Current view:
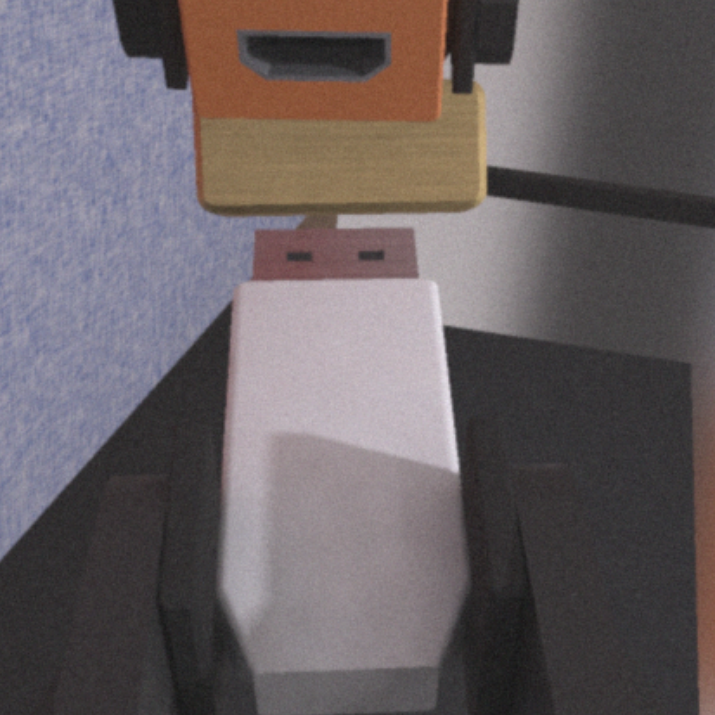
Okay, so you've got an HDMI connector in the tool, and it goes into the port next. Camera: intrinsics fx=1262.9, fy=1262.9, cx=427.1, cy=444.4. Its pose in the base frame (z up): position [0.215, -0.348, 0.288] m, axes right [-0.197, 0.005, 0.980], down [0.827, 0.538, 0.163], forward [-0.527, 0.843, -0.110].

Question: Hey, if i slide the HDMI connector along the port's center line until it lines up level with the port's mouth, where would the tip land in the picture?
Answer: [341, 52]
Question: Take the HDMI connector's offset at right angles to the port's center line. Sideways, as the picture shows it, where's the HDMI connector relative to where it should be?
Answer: Too far right
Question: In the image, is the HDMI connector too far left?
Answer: No
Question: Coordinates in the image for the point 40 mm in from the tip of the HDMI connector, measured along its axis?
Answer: [344, 604]
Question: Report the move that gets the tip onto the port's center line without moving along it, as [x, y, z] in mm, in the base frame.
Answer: [0.6, 0.4, -2.7]
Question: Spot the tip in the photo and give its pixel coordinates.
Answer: [335, 247]
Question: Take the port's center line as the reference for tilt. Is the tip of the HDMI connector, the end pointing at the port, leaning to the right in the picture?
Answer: No
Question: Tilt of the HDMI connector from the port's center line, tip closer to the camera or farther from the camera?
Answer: Farther
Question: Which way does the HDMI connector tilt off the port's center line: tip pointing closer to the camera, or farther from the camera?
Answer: Farther
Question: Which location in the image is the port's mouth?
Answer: [315, 56]
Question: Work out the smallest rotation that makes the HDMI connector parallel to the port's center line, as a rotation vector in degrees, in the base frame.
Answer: [-2, 3, 8]
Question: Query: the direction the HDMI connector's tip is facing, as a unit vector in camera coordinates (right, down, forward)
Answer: [-0.07, -0.71, 0.70]
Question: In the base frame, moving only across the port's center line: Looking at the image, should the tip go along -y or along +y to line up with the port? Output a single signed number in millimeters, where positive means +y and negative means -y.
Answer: +0.4
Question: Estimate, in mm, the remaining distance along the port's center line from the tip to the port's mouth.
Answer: 28.1 mm
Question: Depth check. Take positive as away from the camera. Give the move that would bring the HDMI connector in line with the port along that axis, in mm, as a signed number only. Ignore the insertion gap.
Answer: +0.7
